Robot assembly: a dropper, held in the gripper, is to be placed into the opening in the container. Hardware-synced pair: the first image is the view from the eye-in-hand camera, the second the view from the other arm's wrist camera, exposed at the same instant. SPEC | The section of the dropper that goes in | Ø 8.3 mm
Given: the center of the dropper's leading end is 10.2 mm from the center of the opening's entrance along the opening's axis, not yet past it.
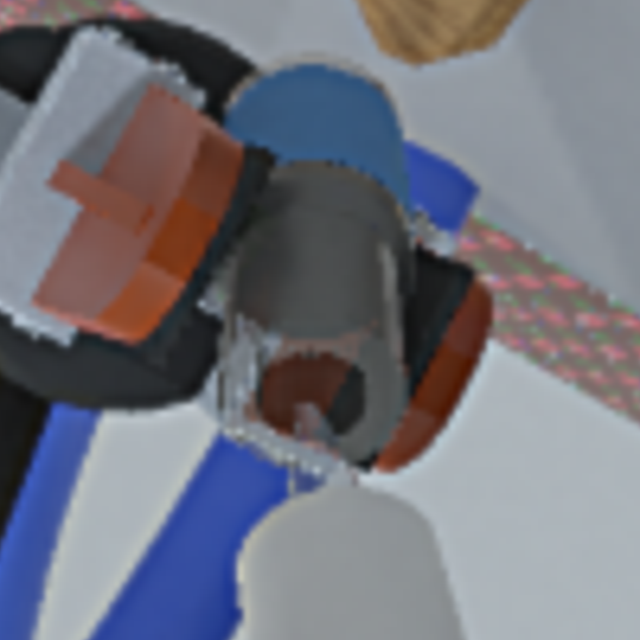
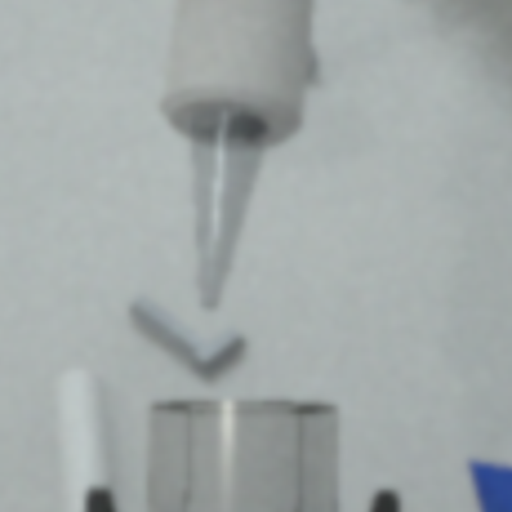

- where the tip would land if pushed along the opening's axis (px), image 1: (307, 343)
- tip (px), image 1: (307, 409)

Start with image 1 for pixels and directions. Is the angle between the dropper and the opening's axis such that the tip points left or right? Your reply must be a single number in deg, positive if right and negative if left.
-7
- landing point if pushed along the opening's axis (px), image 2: (206, 411)
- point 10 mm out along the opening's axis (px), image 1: (312, 464)
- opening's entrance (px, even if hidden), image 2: (243, 408)

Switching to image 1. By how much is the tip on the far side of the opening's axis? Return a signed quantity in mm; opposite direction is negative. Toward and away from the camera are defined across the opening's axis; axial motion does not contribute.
-5.9
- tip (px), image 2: (208, 306)
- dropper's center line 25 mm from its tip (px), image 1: (348, 611)
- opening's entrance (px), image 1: (312, 397)
